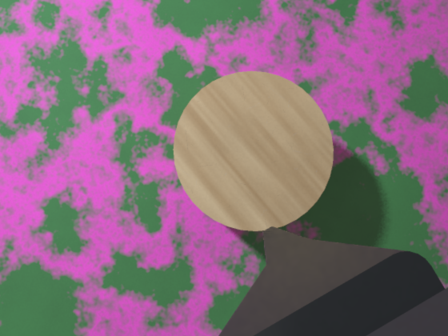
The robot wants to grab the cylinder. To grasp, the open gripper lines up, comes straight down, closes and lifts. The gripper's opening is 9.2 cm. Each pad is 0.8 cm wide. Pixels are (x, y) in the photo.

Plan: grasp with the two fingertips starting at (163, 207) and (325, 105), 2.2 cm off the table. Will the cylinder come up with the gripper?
Yes.
